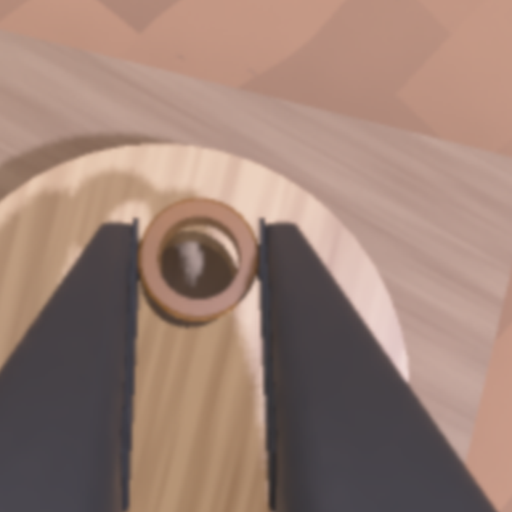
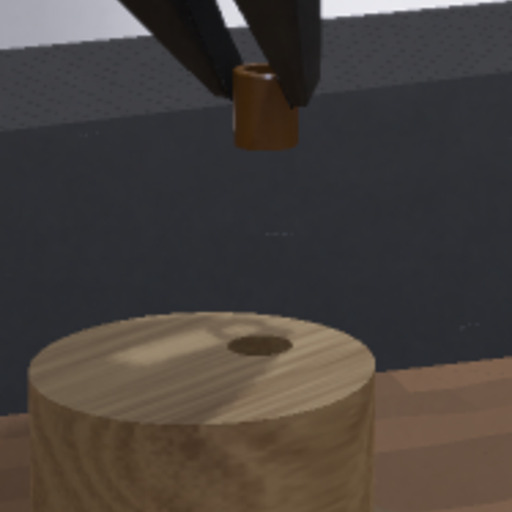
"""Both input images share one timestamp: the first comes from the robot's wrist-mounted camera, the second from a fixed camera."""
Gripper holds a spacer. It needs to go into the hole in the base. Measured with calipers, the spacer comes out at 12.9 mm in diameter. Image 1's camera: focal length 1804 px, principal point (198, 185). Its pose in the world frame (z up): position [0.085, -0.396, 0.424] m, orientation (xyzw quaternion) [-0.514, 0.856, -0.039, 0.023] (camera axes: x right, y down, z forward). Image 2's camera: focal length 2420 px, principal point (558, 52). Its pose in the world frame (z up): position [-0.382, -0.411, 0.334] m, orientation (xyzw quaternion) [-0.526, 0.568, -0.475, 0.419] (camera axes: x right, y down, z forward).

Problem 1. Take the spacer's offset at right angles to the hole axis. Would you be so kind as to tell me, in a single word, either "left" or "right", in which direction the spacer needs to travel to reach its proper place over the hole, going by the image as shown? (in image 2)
left
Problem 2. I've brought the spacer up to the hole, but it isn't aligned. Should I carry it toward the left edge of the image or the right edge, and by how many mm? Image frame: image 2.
The left edge, 1 mm
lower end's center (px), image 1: (198, 264)
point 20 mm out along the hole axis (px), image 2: (259, 251)
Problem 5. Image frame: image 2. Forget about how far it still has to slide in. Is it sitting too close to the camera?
Yes
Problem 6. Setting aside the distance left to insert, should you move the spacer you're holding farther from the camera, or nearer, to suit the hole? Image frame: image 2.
Farther
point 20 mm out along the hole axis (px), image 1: (188, 273)
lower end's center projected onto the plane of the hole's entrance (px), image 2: (265, 346)
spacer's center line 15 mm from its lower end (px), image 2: (265, 70)
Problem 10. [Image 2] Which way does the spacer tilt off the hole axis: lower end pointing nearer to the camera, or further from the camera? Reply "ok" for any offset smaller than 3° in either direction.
ok
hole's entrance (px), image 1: (189, 279)
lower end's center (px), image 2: (265, 143)
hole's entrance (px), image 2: (259, 345)
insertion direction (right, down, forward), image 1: [0.00, 0.09, 1.00]
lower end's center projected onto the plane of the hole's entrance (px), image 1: (198, 278)
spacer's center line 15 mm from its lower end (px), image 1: (198, 258)
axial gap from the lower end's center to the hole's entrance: 43 mm
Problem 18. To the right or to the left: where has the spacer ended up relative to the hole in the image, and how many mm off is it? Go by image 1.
To the right, 1 mm
